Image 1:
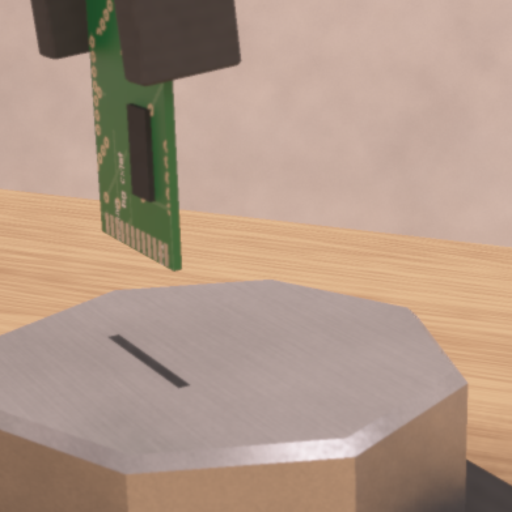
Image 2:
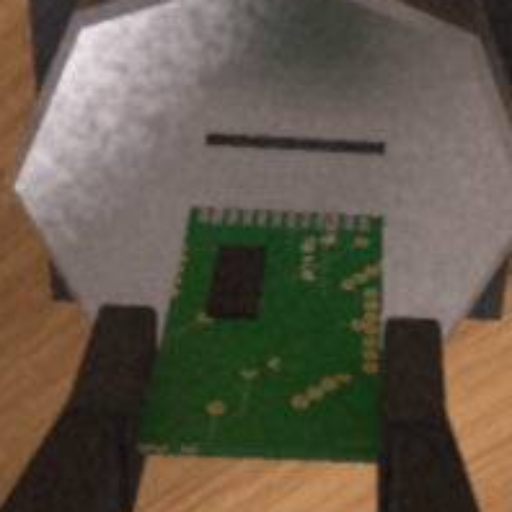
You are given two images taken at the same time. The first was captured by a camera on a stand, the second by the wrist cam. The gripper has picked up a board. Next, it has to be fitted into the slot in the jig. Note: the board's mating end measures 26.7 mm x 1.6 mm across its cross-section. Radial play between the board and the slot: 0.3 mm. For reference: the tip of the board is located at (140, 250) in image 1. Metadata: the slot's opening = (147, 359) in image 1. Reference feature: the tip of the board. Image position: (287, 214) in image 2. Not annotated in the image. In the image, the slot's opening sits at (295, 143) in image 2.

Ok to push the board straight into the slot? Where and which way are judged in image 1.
Yes. It's lined up and straight, so guide it straight in.
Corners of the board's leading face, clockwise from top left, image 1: (101, 232), (110, 230), (182, 270), (172, 272)
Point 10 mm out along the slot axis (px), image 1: (143, 302)
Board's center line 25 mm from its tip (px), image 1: (130, 95)
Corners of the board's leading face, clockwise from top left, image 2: (191, 205), (383, 215), (382, 224), (191, 214)
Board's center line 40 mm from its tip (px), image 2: (263, 415)
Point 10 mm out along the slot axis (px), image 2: (291, 180)
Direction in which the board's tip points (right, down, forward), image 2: [-0.03, -0.51, 0.86]
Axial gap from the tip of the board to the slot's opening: 19 mm
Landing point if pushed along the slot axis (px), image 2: (296, 143)
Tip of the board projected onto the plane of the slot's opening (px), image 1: (146, 359)
